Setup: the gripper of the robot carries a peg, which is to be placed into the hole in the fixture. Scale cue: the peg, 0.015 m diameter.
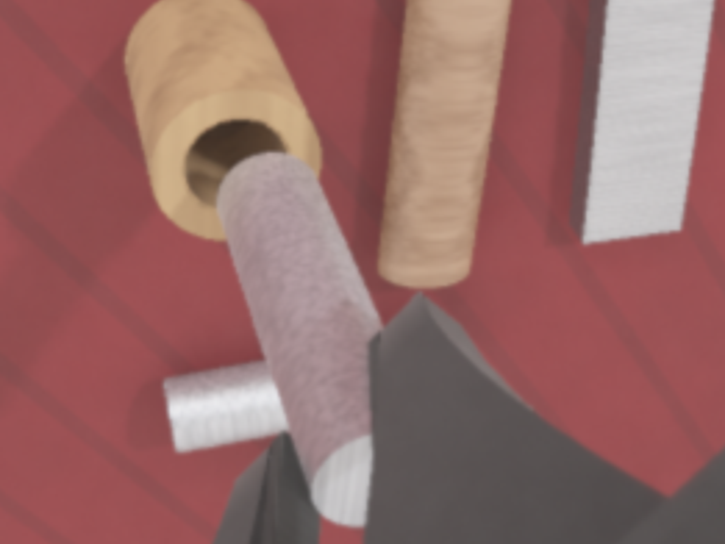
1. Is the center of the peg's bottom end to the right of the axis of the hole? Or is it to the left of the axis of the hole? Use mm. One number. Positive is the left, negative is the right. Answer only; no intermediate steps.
-2.8

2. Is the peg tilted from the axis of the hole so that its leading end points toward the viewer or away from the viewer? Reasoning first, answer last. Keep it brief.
If it were straight, the peg would be seen about 33° from end-on
It's seen about 36° from end-on
Its tail end leans 36 - 33 = 3° away from the viewer, so its leading end points toward the viewer
So: toward

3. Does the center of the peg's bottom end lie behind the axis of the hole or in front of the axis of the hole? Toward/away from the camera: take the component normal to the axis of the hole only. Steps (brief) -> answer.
Leading end at [267, 197], hole at [236, 167]
Gap along the axis ≈ 5.9 mm
Pushed straight in, it lands at [260, 177]
Its miss has a component of 17.0 px away from the viewer
Scale that way ≈ 5.8 px/mm
Offset = 17.0 / 5.8 = 2.9 mm
So: behind

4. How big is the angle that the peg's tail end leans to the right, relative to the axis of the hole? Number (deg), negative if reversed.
0
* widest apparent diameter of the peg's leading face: 104 px
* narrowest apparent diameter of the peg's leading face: 84 px
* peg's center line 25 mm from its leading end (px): [309, 304]
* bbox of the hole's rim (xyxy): [185, 121, 287, 212]
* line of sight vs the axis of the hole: 31°
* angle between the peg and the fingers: 21°
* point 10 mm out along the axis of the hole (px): [248, 202]
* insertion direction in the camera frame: [-0.24, -0.59, 0.77]
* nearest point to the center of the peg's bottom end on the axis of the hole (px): [243, 187]
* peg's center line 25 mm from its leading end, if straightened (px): [304, 295]
